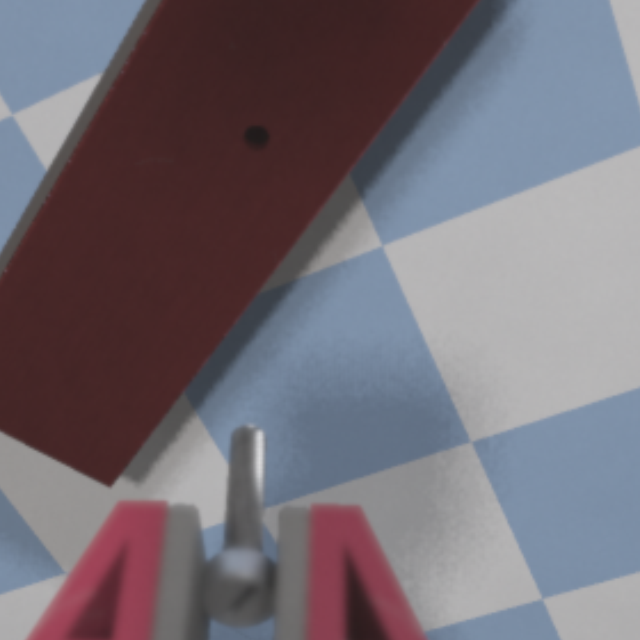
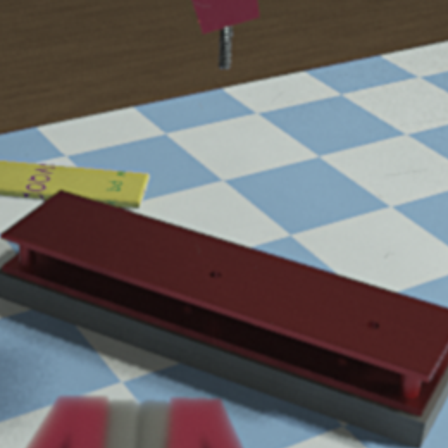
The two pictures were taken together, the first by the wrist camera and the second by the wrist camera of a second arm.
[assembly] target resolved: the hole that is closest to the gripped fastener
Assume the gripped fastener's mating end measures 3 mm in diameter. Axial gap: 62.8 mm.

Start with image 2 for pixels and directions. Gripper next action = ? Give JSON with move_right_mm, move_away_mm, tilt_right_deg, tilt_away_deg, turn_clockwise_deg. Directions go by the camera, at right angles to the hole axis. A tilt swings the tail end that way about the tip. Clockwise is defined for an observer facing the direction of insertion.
{"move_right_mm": 0.9, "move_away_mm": 3.4, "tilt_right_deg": 1, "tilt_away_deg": 2, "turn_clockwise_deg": 0}
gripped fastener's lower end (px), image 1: (248, 437)
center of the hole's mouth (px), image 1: (256, 137)
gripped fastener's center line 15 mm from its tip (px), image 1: (241, 565)
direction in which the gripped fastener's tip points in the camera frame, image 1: [0.01, -0.59, 0.81]
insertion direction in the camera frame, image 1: [0.05, -0.57, 0.82]
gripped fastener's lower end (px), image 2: (224, 66)
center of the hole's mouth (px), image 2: (215, 274)
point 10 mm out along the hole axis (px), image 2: (217, 244)
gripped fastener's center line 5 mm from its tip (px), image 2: (224, 47)
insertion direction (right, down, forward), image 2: [-0.03, 0.83, 0.56]
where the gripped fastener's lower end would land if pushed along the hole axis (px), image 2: (211, 281)
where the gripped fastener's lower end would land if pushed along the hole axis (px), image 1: (281, 148)
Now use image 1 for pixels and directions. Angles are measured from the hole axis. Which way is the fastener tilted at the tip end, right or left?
Left
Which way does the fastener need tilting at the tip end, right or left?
Right
